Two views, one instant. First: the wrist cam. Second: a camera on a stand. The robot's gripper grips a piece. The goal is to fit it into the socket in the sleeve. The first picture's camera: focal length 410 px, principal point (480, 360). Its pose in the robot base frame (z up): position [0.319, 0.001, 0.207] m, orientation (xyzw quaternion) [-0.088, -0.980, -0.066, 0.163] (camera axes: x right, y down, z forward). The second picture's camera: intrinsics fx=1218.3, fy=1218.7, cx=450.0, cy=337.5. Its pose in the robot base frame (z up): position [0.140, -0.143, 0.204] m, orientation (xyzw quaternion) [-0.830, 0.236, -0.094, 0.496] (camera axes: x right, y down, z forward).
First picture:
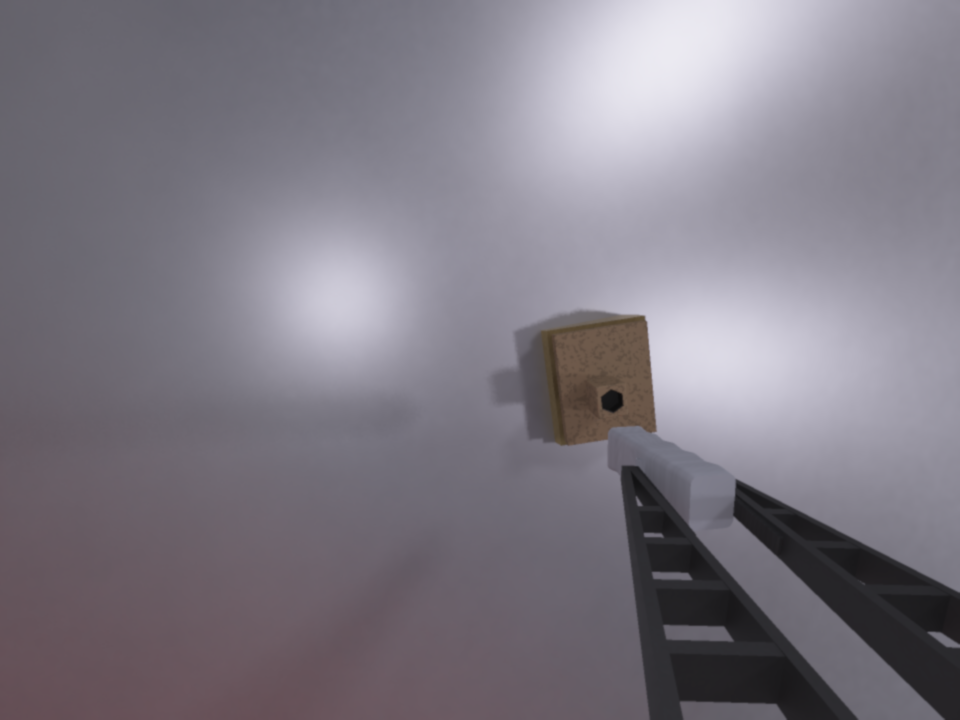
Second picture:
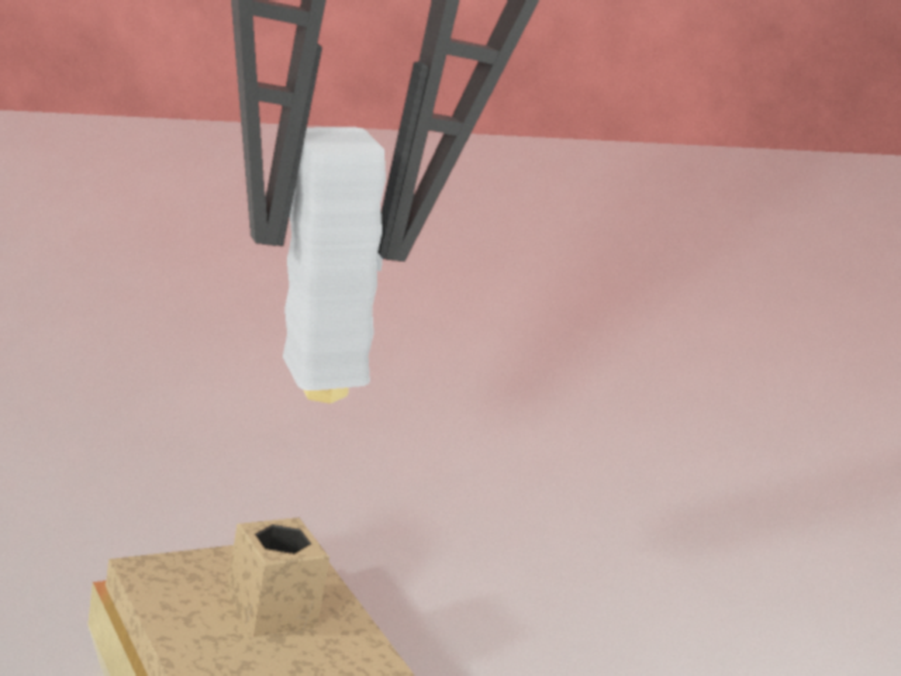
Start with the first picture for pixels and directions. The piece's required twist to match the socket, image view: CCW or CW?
CCW

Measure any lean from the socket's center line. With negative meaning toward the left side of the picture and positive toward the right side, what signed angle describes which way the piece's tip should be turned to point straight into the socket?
+7°

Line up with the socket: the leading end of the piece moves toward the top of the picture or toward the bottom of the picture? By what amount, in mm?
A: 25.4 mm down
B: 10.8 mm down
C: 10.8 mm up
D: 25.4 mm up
C

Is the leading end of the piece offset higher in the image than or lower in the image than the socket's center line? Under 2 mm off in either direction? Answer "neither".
lower

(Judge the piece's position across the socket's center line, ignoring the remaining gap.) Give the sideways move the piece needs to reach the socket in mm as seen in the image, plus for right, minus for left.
+7.4 mm

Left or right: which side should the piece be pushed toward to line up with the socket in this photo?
right
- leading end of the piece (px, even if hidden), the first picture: (618, 443)
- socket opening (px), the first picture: (612, 401)
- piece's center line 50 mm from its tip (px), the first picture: (696, 492)
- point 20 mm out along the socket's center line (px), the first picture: (627, 412)
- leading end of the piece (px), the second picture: (324, 392)
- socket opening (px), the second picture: (283, 539)
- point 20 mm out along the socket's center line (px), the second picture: (296, 457)
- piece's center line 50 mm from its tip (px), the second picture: (337, 174)
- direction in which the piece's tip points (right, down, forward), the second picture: [-0.10, 0.89, 0.44]
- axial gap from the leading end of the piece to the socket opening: 30.3 mm
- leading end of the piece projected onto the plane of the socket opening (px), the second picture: (303, 512)
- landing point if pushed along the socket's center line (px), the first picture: (596, 422)

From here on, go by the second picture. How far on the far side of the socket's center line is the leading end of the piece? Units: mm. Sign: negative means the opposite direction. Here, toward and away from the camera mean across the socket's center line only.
12.6

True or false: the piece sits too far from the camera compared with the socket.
True
